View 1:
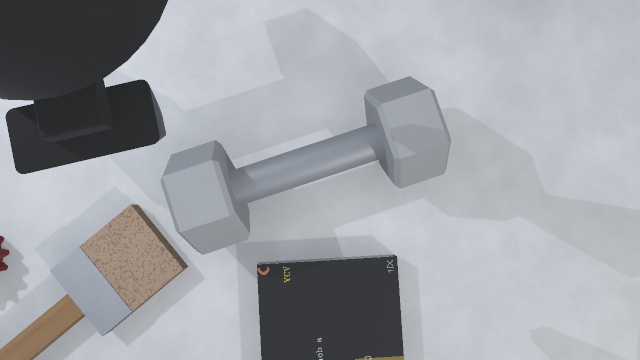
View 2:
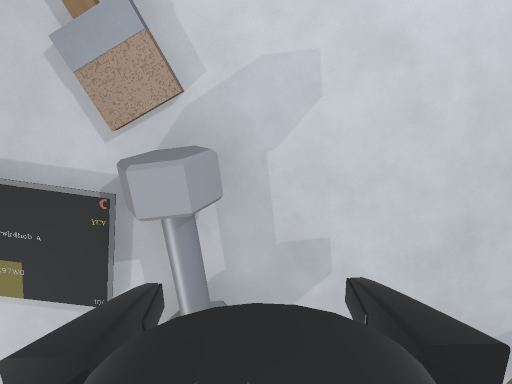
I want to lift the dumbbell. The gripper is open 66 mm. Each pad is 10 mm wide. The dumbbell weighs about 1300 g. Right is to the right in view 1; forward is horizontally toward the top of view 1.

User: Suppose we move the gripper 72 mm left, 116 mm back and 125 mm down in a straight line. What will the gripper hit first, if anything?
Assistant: Nothing
